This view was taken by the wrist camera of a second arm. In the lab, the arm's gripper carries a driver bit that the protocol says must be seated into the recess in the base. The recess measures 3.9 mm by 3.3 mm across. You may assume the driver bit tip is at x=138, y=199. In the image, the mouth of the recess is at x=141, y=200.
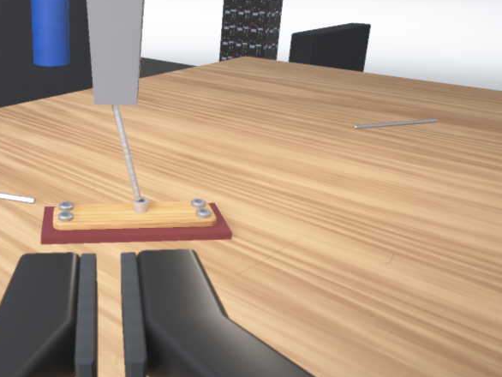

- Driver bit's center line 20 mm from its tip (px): x=127, y=156
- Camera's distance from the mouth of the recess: 23.2 cm
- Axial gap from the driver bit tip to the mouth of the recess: 0 mm
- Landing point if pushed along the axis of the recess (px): x=138, y=200
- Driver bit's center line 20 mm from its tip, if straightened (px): x=139, y=156
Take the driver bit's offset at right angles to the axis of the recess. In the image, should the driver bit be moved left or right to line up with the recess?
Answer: Right
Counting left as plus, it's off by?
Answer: 1 mm
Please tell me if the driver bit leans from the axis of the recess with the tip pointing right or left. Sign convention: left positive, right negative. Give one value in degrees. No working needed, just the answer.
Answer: -15
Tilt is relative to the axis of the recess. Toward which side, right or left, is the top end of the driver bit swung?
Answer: left
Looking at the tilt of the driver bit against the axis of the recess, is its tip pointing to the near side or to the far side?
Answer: Near side
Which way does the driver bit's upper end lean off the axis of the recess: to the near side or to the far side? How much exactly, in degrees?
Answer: 6° to the far side
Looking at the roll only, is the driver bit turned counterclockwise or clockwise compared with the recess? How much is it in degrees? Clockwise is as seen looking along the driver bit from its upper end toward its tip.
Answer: Hard to tell from this view: probably between 45° clockwise and 21° counterclockwise. I'd look again from closer, or from another side.
